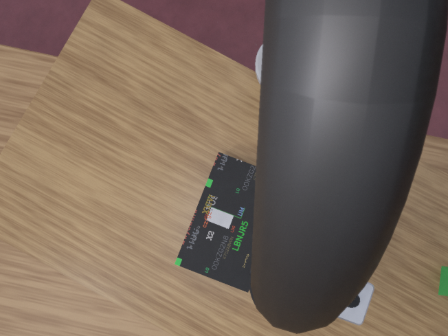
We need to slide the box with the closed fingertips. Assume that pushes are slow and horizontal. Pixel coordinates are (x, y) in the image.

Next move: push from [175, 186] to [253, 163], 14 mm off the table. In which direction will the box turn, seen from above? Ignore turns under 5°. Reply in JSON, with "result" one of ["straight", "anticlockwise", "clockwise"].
{"result": "clockwise"}
